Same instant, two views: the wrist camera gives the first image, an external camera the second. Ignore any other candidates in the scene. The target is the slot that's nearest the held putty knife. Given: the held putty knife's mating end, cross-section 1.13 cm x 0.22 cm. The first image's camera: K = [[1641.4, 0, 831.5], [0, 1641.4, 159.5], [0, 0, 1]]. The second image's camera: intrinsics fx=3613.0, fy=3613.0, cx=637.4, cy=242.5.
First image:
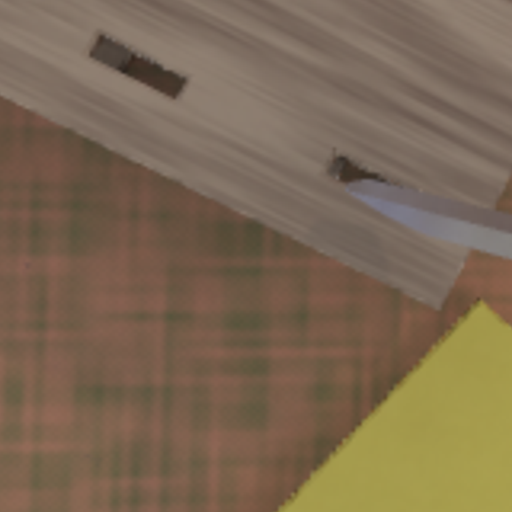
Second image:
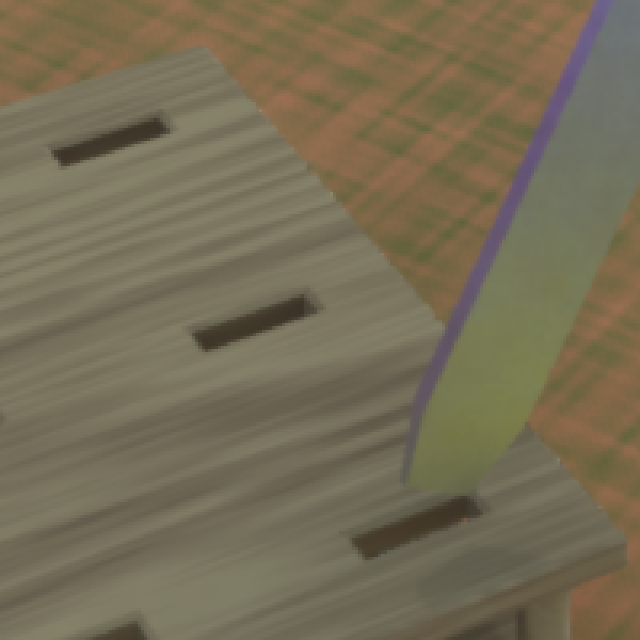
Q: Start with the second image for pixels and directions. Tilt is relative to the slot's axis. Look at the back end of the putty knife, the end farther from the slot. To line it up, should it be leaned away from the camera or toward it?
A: Toward it
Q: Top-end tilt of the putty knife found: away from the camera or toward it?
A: The top end is tilted 21° away from the camera.
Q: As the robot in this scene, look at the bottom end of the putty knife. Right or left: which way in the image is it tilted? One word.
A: left
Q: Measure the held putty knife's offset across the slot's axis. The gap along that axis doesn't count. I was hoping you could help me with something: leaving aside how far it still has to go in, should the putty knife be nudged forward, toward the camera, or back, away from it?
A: back
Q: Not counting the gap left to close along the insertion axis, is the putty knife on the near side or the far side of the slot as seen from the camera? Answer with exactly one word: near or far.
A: near
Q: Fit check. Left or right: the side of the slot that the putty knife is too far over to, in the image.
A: Right
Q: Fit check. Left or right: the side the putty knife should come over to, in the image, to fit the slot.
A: Left
